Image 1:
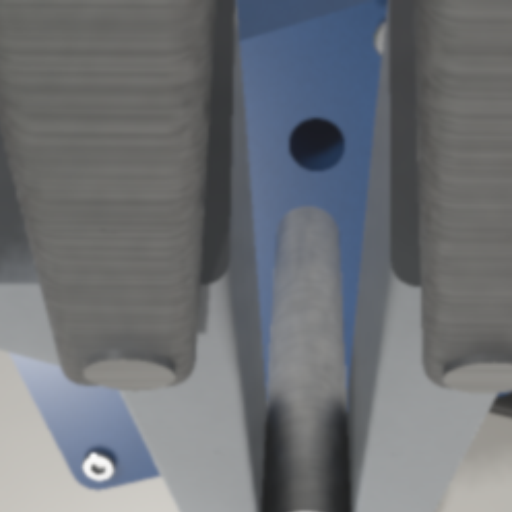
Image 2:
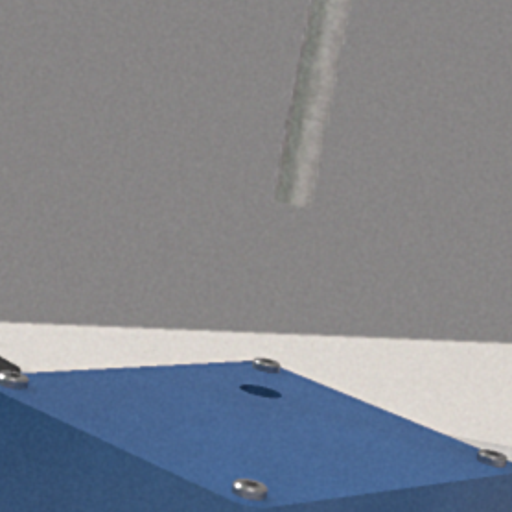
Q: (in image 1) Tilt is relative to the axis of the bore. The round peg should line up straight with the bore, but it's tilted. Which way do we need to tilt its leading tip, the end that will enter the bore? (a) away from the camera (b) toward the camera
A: b
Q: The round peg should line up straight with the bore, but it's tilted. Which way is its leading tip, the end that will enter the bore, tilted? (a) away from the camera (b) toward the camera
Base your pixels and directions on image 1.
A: a
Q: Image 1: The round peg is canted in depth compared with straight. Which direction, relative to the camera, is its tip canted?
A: Away from the camera
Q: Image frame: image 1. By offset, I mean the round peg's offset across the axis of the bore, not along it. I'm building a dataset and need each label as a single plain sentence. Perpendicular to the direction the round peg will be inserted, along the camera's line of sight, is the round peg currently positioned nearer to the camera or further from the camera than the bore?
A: It is positioned nearer to the camera.
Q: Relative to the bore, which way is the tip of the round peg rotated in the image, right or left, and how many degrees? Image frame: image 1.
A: Left, 2 degrees
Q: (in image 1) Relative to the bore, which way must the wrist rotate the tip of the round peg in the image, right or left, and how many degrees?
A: Right, 2 degrees
